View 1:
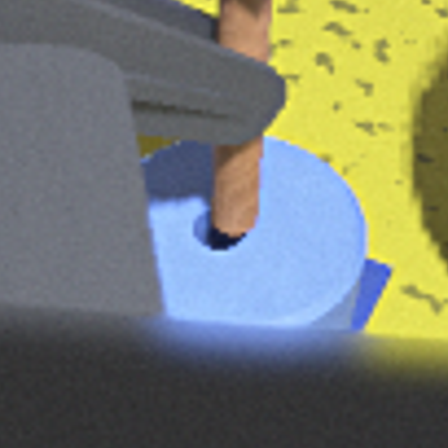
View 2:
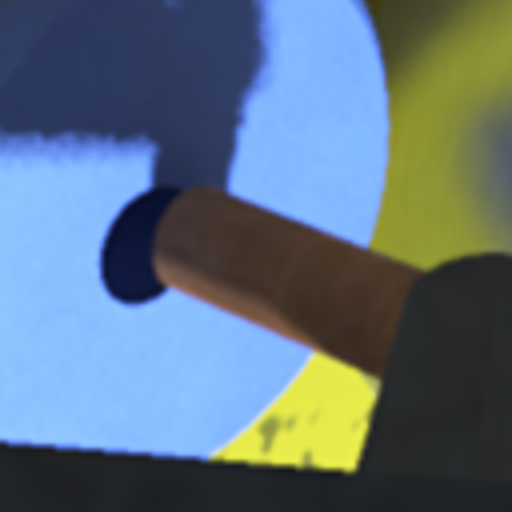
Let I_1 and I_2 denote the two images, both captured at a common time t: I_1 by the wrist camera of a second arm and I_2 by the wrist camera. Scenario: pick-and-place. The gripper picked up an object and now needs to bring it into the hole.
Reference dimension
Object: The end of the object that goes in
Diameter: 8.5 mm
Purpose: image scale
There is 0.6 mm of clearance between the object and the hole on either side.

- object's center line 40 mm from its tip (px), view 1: [243, 40]
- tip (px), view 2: [194, 238]
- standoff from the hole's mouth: 1.4 mm
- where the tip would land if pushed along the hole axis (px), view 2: [182, 232]
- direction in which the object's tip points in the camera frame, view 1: [0.06, 0.67, 0.74]
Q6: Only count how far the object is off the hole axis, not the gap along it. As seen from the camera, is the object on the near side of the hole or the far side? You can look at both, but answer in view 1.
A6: far
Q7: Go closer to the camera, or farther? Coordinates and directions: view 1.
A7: Closer.
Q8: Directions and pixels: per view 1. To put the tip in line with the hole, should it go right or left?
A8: left
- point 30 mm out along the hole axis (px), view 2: [446, 407]
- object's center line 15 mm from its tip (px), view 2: [341, 299]
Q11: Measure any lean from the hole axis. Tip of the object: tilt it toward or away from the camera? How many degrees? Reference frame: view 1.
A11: Away, 4°
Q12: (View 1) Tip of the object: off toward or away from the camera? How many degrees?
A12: Toward, 4°
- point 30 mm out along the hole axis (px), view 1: [224, 111]
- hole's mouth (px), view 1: [219, 229]
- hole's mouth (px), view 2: [150, 246]
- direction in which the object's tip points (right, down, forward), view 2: [-0.81, -0.34, 0.48]
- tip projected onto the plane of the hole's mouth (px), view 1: [234, 222]
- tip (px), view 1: [234, 217]
